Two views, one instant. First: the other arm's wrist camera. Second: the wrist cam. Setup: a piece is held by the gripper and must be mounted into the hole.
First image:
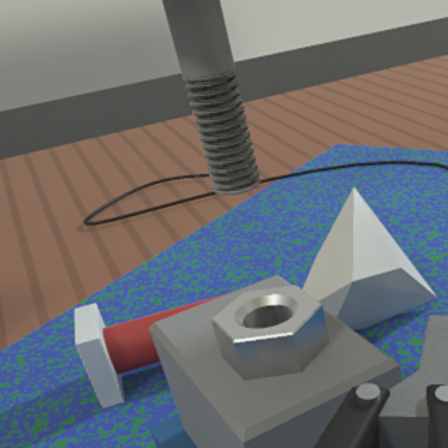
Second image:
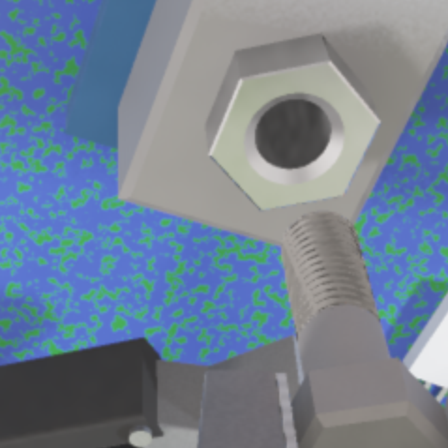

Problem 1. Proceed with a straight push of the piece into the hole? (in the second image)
Yes. It's lined up and straight, so slide it straight in.
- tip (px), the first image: (237, 186)
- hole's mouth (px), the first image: (266, 311)
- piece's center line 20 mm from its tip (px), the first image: (216, 102)
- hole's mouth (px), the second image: (294, 139)
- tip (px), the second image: (318, 242)
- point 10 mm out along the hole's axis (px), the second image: (300, 165)
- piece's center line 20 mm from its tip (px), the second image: (334, 314)
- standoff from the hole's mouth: 35.4 mm
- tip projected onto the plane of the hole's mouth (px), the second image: (294, 140)
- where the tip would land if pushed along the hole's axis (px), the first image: (267, 311)
